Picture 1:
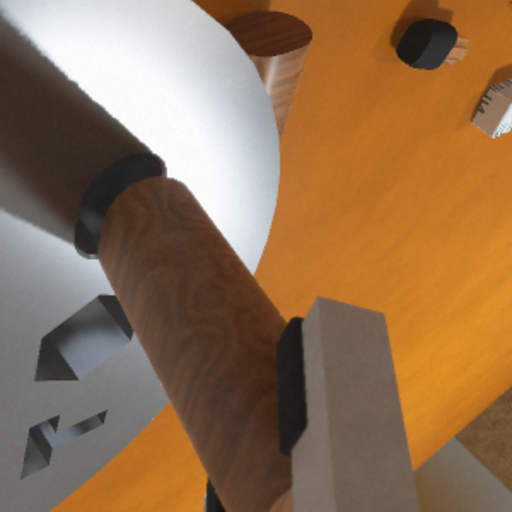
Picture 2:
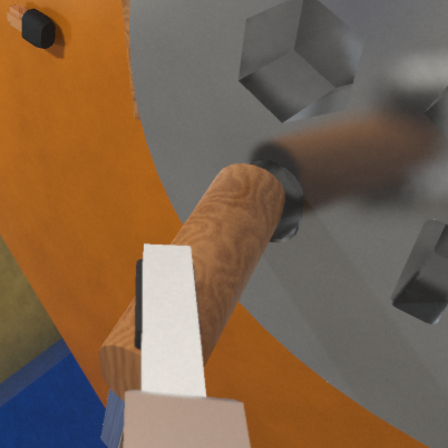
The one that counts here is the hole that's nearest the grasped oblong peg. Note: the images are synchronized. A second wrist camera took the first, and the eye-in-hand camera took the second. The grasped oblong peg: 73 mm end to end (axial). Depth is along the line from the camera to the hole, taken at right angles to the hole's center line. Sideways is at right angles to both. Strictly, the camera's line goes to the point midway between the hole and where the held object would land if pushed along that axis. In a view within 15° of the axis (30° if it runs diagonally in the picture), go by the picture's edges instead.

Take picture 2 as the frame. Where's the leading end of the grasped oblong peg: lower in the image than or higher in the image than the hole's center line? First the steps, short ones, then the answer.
Leading end at (247, 200), hole at (266, 202)
Gap along the axis ≈ 6.4 mm
Pushed straight in, it lands at (258, 191)
Its miss has a component of 13.1 px up in the image
Scale that way ≈ 3.17 px/mm
Offset = 13.1 / 3.17 = 4.1 mm
Answer: Higher
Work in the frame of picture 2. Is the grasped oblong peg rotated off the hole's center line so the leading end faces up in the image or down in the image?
Up
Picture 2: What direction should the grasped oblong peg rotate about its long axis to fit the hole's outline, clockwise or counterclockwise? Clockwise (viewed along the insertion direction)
Counterclockwise
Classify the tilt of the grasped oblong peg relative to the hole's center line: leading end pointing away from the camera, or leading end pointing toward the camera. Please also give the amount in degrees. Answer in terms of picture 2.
3° away
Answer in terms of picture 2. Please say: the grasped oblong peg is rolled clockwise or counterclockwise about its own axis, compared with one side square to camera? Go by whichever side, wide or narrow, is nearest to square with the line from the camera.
Counterclockwise
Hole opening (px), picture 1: (120, 208)
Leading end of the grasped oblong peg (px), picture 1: (146, 230)
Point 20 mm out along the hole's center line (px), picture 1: (173, 267)
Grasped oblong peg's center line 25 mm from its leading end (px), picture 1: (191, 305)
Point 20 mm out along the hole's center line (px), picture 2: (229, 230)
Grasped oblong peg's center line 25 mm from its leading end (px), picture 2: (216, 252)
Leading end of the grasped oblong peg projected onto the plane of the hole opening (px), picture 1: (130, 213)
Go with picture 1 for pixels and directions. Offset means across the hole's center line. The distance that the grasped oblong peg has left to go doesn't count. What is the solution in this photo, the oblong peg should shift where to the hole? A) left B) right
A
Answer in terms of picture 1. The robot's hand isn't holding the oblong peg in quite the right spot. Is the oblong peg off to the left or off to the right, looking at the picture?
It's off to the right.
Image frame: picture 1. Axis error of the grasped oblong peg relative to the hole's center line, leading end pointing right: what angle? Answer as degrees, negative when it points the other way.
7
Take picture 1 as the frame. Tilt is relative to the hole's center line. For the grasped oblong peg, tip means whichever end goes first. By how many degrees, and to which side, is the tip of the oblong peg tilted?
7° to the right
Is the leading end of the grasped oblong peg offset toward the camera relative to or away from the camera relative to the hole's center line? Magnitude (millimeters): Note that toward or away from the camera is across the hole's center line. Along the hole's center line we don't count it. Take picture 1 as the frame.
4.1 mm away
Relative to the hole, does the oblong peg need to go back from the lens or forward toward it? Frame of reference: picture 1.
Forward toward the lens, 4.1 mm.
